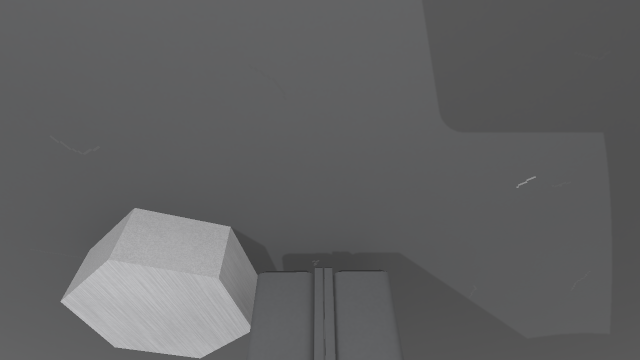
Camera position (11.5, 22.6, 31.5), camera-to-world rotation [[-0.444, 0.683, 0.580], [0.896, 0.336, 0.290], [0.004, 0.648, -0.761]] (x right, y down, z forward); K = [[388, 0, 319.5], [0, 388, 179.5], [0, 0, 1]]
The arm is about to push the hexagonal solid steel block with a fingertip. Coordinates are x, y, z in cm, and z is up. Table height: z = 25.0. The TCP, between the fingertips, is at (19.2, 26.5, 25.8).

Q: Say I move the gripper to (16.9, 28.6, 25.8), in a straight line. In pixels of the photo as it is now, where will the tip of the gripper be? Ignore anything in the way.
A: (448, 263)

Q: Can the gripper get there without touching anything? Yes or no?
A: Yes
